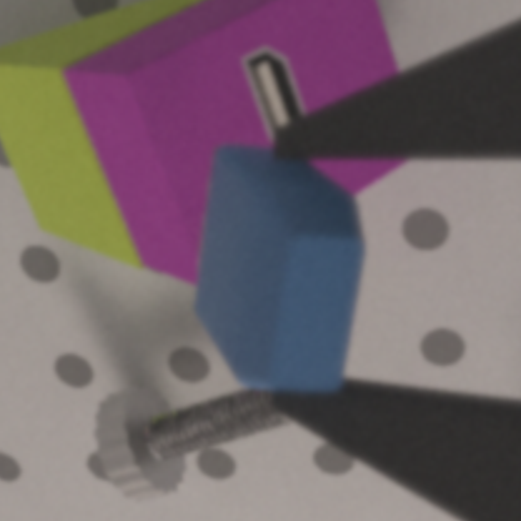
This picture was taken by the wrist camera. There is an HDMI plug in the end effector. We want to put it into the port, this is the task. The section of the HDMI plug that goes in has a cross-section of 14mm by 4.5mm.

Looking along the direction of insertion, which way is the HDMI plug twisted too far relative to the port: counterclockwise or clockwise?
clockwise

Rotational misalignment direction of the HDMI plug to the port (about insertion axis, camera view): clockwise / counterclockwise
clockwise

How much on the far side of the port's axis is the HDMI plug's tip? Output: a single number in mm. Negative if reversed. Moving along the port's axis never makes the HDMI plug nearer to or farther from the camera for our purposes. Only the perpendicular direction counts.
-11.5

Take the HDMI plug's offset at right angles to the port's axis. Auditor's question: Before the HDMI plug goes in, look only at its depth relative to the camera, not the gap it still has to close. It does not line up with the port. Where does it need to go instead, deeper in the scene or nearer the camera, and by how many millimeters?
Deeper in the scene, 11.5 mm

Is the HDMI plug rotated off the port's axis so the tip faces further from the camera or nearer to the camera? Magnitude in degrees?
Further, 16°

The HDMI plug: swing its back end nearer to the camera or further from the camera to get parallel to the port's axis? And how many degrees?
Further, 16°

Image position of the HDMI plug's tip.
(224, 209)

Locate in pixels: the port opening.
(281, 106)

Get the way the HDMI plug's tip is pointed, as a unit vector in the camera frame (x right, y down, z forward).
[-0.27, -0.23, 0.94]

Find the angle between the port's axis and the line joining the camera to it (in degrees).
35°

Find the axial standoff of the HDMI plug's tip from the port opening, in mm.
9.2 mm

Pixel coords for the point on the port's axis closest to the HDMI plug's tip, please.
(326, 111)

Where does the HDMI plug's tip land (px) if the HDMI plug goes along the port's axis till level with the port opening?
(182, 198)
